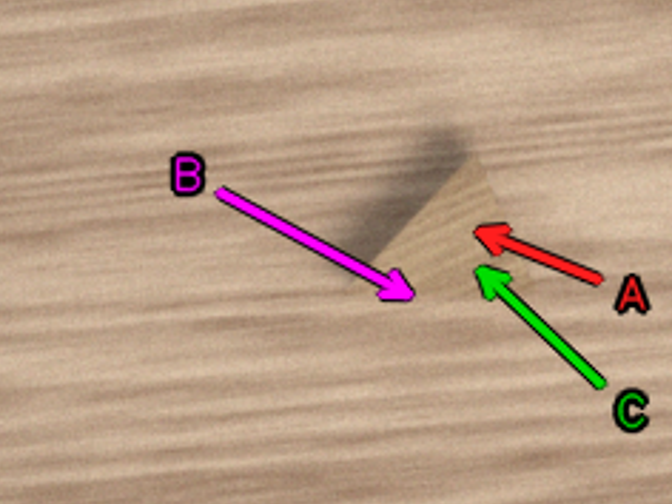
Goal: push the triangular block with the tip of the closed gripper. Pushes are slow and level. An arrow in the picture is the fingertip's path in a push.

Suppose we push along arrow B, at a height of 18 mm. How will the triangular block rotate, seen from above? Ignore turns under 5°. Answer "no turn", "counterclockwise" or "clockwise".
counterclockwise
